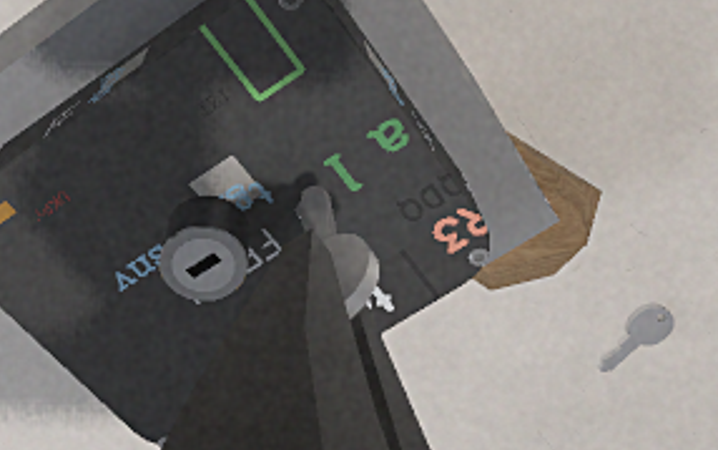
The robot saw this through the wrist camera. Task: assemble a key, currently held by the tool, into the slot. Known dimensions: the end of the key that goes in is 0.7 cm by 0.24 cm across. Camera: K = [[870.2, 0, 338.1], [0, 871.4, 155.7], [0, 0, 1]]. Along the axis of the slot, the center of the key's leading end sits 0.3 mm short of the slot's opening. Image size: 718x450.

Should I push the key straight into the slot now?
No. Tilt the key's tail end 3° to the left and 4° toward the viewer, pivoting on its tip. Move the key 21 mm to the left and 18 mm away from the viewer. Then push it straight in.
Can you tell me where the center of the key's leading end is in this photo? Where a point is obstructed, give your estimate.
(310, 192)
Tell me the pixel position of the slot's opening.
(203, 265)
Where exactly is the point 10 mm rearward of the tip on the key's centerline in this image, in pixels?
(314, 219)
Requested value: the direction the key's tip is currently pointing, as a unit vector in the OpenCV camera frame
[-0.11, -0.49, 0.86]
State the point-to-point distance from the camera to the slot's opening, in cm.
18.5 cm
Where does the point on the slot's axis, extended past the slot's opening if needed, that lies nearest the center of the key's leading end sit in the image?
(203, 266)
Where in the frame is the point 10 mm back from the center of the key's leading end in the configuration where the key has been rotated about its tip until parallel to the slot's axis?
(311, 216)
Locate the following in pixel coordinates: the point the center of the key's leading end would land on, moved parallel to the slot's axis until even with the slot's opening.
(310, 191)
